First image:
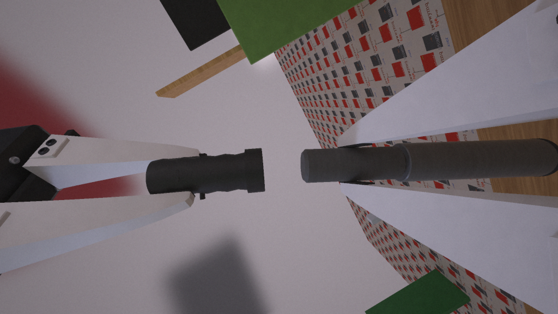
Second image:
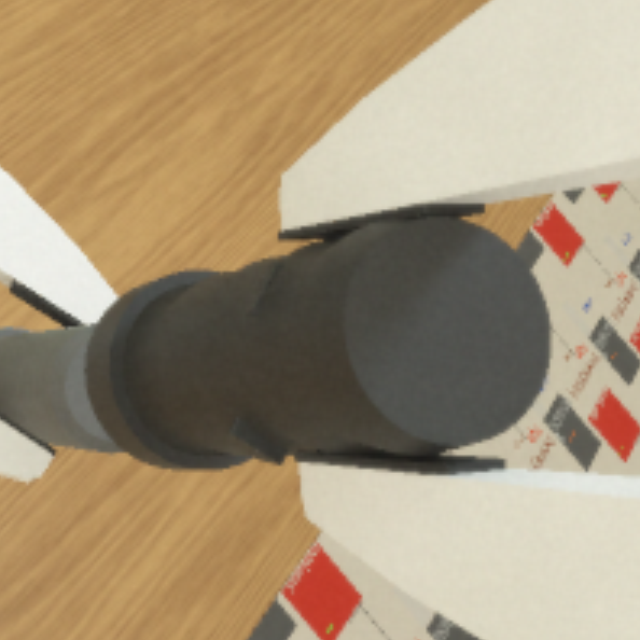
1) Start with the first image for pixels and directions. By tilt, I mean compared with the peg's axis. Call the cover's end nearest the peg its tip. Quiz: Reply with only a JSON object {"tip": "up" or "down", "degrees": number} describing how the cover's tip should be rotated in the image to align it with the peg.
{"tip": "down", "degrees": 3}
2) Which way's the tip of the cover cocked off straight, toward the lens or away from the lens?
Away
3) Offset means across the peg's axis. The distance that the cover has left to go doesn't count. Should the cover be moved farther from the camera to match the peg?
Yes
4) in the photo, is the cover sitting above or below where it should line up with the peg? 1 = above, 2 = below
2
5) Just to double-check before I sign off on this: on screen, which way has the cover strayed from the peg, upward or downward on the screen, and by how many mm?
Downward, 1 mm
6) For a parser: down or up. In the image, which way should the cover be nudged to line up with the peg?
up
